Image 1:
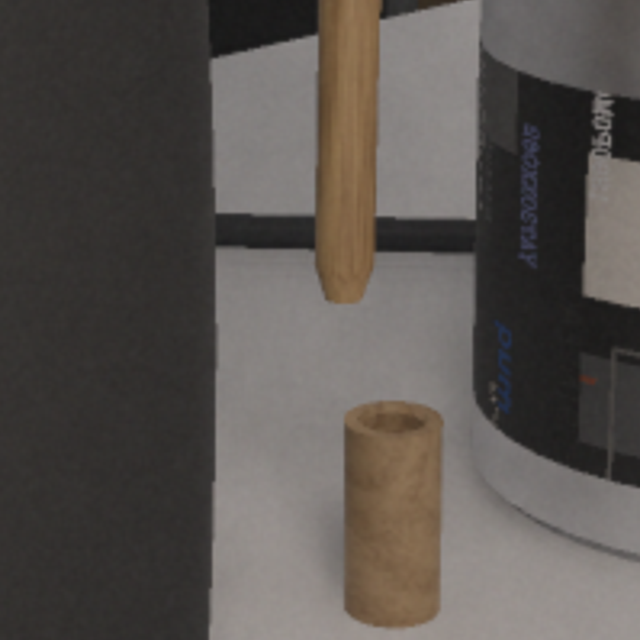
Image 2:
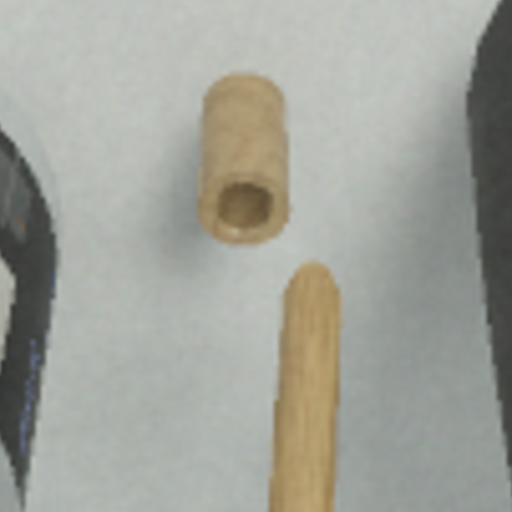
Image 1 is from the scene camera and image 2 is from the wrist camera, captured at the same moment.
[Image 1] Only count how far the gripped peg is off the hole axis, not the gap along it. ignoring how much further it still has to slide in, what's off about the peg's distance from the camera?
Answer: it's too close
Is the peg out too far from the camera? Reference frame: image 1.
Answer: No
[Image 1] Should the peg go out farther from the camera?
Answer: Yes
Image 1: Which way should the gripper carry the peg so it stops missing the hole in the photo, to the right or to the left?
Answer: It should carry it to the right.
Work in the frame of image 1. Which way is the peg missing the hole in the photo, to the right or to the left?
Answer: It's missing it to the left.
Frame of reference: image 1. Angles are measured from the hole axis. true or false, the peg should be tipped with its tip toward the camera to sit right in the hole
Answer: false
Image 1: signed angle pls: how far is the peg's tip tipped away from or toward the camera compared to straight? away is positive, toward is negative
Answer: -5°
